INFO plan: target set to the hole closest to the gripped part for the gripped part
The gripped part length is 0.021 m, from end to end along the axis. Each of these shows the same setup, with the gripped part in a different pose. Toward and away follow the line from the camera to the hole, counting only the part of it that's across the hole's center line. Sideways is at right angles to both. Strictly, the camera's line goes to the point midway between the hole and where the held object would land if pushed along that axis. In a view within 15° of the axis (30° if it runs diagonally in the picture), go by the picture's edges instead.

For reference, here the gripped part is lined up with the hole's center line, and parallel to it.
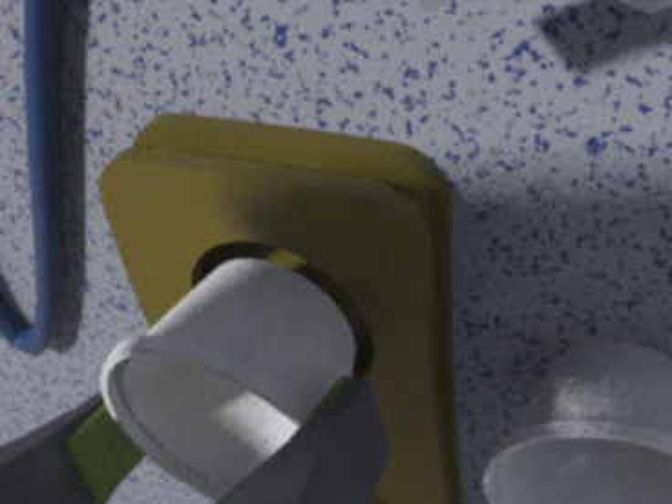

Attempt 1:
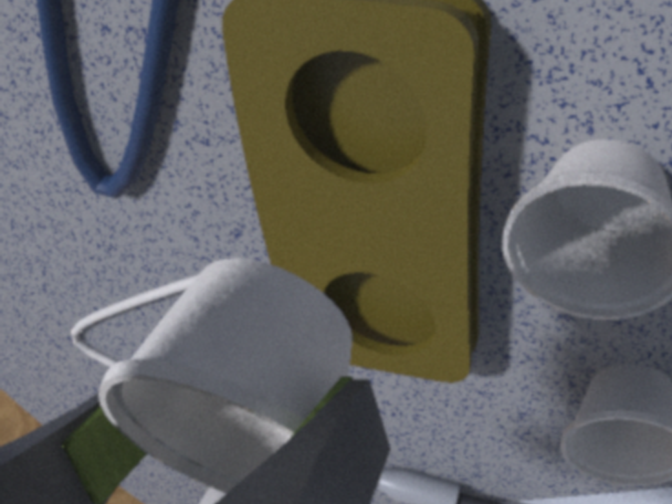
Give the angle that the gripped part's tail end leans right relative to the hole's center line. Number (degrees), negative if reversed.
3.1
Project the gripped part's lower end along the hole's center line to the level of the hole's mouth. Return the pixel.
x=385, y=116
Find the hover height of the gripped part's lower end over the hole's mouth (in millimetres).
48 mm

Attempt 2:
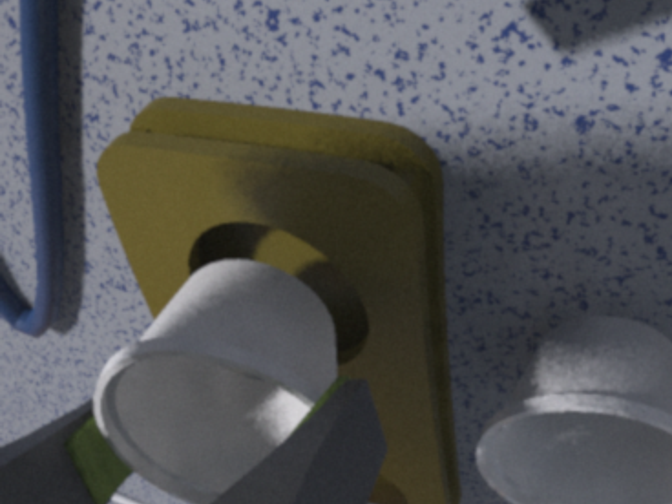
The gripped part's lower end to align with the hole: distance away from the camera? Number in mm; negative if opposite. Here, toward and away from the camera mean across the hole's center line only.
-2
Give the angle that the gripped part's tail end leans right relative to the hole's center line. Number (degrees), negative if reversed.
7.2
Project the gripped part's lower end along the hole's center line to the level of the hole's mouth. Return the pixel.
x=265, y=306
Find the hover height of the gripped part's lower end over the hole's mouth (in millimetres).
4 mm

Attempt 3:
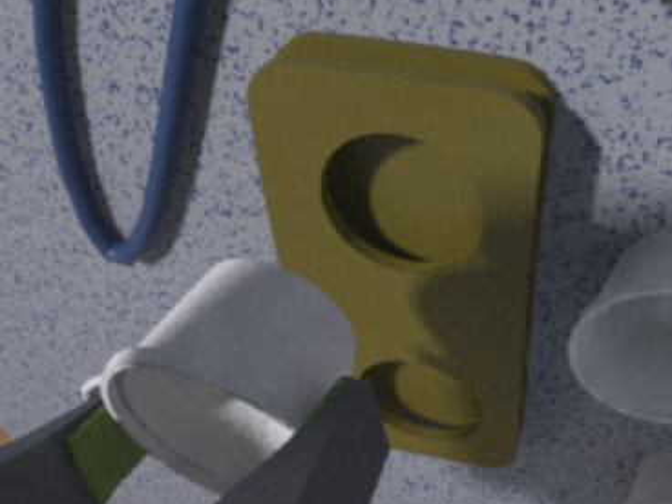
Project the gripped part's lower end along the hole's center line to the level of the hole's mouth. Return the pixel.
x=353, y=187
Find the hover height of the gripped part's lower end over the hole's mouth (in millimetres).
30 mm

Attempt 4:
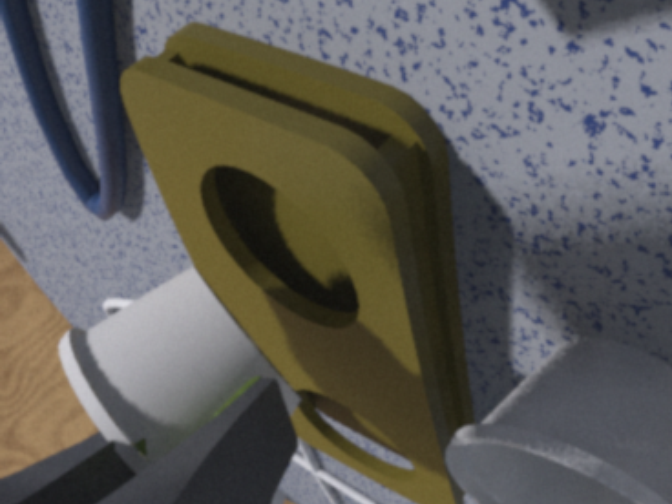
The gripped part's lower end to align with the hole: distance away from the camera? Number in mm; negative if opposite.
-6
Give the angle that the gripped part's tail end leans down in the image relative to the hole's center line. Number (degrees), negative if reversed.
-8.0
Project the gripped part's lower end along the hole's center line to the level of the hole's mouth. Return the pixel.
x=286, y=284
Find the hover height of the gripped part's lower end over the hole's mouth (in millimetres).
9 mm
